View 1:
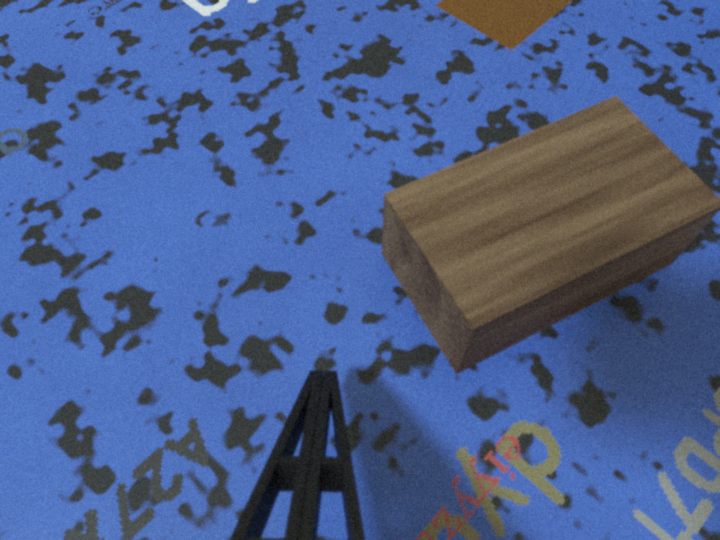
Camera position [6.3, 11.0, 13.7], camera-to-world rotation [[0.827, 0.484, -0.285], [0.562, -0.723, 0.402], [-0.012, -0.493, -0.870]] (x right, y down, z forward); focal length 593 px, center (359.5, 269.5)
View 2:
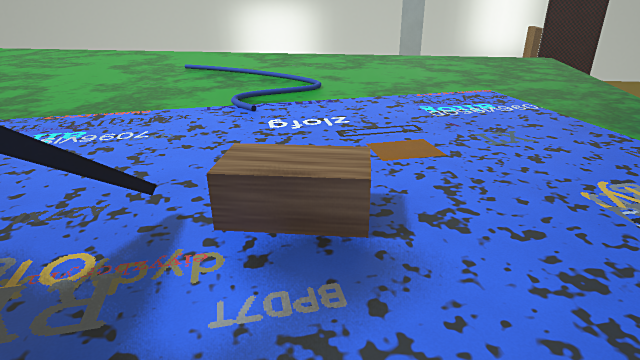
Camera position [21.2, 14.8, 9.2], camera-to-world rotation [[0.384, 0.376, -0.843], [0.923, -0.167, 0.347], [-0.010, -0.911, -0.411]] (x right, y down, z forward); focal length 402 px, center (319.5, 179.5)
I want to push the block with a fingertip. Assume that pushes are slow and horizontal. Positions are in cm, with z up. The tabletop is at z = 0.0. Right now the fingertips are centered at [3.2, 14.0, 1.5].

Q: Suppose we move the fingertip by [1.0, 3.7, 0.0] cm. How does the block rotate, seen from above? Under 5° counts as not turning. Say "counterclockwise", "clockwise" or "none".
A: none
